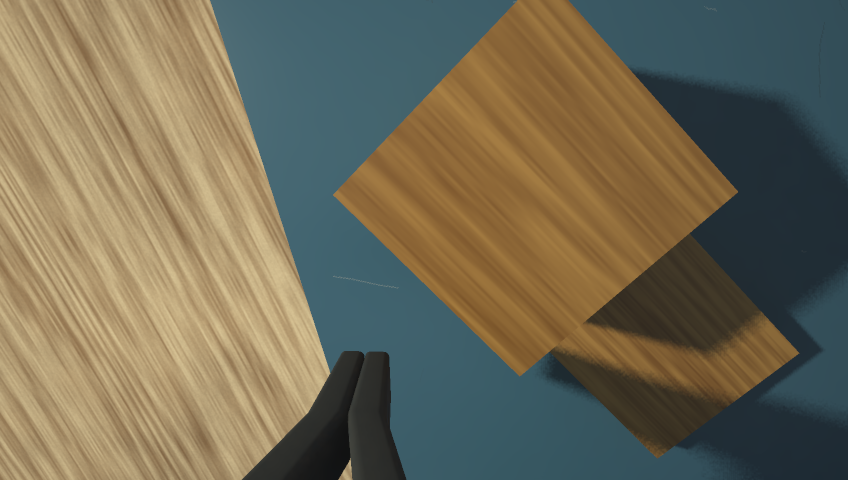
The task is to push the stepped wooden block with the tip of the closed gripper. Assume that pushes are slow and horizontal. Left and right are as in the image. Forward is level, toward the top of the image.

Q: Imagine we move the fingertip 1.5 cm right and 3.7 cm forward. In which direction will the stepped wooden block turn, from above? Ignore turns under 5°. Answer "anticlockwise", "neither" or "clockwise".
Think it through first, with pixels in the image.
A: The push goes from (366, 376) to (433, 221).
In the image, it goes mostly up.
The center of mass is at (544, 217). Projected to the push's height, it's at (563, 232).
The push's line passes left of the center of mass.
Pushing up, left of the center of mass, turns it clockwise.
Answer: clockwise

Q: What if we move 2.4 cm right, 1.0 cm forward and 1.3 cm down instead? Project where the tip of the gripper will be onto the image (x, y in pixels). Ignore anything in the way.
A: (467, 315)

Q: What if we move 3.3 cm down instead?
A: (385, 322)
